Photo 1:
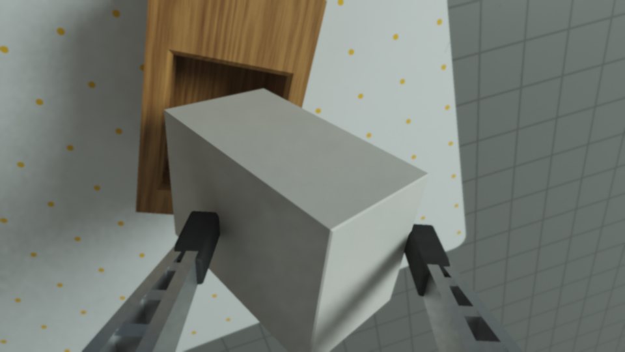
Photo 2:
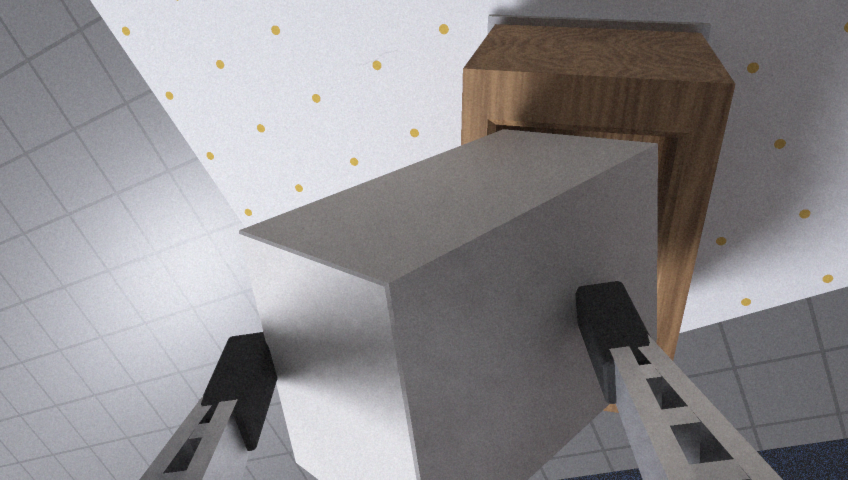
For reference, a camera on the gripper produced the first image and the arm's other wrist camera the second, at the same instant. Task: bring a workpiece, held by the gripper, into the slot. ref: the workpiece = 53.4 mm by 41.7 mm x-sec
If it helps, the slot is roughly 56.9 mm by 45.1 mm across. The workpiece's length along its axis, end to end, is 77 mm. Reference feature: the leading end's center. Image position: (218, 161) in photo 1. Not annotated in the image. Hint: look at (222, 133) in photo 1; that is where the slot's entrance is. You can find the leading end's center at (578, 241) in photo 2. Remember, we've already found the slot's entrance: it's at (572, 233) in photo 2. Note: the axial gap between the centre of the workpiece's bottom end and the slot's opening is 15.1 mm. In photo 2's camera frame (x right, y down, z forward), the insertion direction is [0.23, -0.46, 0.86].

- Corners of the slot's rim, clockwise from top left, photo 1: (172, 55), (288, 77), (262, 195), (161, 186)
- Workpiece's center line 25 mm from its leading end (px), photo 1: (257, 190)
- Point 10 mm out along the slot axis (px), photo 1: (223, 142)
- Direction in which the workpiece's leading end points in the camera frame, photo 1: [-0.70, -0.45, 0.56]
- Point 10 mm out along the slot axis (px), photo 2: (571, 251)
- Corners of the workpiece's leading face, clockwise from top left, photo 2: (506, 130), (656, 144), (655, 357), (520, 312)
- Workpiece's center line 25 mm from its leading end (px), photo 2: (515, 279)
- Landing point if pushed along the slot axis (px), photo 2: (580, 214)
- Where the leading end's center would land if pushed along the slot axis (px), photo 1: (217, 145)
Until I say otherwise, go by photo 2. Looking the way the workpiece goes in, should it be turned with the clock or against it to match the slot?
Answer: With it
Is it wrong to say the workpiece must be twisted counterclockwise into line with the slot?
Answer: Yes
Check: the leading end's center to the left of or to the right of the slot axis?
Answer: Right
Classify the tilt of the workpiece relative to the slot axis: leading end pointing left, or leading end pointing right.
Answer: Right
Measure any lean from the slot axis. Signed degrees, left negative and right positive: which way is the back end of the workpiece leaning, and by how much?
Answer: -32.1°
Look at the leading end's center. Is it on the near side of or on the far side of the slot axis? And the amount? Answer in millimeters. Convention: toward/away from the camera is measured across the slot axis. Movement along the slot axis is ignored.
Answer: 6 mm to the near side
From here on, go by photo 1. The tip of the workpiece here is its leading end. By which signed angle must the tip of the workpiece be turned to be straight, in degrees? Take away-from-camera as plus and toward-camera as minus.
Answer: +6.6°
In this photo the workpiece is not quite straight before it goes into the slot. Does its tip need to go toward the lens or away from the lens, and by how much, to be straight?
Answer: Away from the lens, 6.6°
